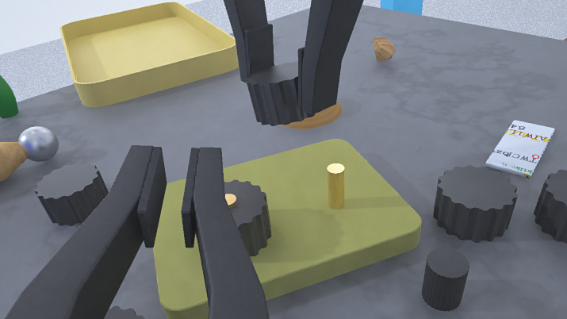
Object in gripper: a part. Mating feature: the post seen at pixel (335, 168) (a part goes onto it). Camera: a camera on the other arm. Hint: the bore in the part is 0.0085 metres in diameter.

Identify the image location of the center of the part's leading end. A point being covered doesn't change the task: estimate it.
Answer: [290, 111]
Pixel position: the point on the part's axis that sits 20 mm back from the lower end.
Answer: [281, 72]
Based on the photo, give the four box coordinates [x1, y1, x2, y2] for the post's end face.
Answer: [327, 163, 344, 173]
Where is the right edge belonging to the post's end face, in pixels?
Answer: [344, 167]
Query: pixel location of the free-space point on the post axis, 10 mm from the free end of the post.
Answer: [335, 150]
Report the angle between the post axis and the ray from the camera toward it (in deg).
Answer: 55 deg
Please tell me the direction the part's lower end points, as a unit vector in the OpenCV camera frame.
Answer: [0.22, 0.86, 0.46]
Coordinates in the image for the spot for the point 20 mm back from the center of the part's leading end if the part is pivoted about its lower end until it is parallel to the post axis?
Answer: [286, 73]
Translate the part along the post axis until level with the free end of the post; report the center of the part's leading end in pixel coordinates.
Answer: [293, 142]
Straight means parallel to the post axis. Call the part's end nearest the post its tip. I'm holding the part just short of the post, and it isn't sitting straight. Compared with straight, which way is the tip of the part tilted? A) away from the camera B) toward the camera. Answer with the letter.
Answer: B
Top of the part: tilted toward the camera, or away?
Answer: Away
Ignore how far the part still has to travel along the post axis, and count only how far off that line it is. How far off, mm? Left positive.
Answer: 20 mm
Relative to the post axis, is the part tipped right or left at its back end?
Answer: Left
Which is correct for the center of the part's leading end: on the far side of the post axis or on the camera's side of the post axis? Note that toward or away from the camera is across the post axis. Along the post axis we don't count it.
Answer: Far side
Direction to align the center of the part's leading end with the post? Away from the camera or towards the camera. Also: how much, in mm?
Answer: Towards, 26 mm
